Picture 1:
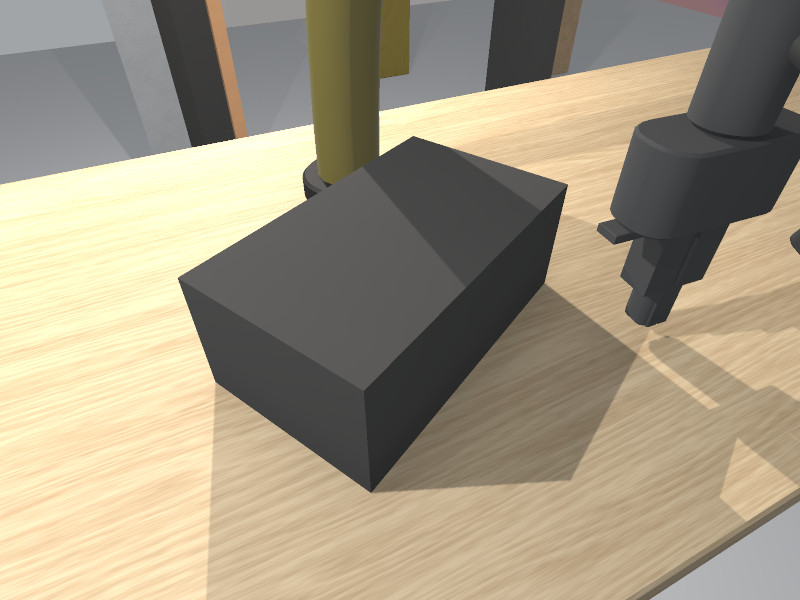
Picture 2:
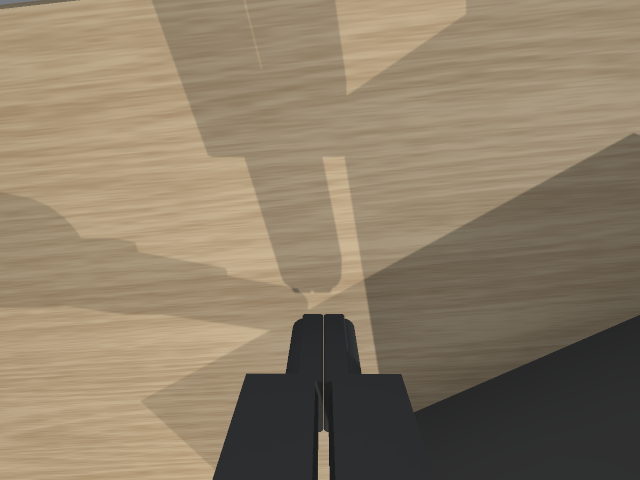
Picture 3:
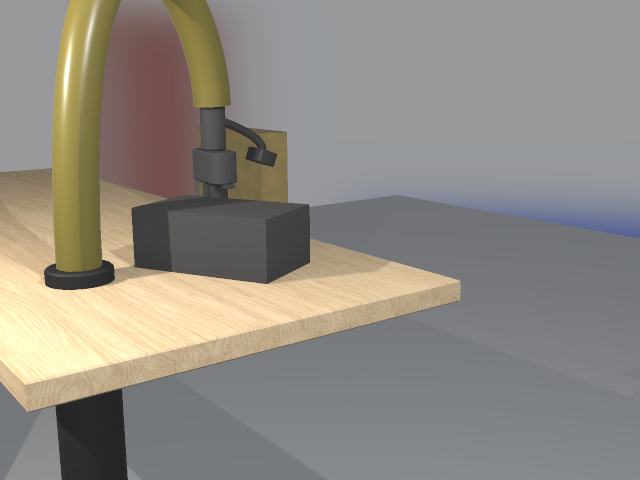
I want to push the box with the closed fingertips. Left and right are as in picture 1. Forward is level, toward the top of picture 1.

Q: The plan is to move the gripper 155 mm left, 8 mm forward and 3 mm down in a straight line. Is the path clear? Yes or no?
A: No
